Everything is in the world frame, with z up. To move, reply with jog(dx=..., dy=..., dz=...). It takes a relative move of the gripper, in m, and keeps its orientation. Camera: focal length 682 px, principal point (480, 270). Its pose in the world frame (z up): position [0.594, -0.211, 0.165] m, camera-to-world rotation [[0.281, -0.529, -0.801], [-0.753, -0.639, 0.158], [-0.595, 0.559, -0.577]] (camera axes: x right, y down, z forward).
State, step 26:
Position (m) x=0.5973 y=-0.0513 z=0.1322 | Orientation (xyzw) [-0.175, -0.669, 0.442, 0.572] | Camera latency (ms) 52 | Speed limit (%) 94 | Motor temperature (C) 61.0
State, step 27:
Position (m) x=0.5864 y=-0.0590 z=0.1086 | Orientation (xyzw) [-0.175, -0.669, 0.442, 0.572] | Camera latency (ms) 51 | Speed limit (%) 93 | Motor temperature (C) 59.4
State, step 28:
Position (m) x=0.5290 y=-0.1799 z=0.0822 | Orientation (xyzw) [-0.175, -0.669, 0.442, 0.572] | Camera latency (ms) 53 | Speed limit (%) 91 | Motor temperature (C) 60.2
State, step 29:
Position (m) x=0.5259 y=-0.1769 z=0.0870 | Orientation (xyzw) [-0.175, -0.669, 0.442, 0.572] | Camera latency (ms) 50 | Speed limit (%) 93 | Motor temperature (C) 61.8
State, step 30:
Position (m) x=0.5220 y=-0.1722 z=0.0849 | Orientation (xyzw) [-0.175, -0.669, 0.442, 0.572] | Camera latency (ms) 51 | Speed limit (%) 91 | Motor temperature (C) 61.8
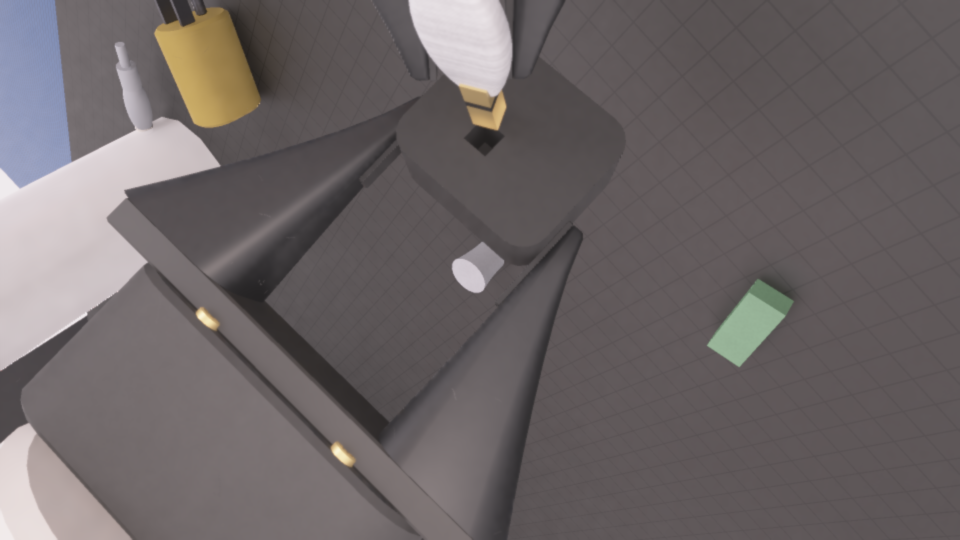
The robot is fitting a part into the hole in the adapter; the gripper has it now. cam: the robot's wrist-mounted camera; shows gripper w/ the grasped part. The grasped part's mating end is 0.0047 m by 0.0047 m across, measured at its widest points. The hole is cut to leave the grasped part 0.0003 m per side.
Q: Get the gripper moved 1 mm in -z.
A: jog(dx=0.0000, dy=0.0000, dz=-0.0010)

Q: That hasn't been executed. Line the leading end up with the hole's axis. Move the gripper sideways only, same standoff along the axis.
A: jog(dx=-0.0015, dy=-0.0014, dz=0.0028)

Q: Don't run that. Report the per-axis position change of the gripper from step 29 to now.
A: x=-0.0039 y=0.0047 z=-0.0021
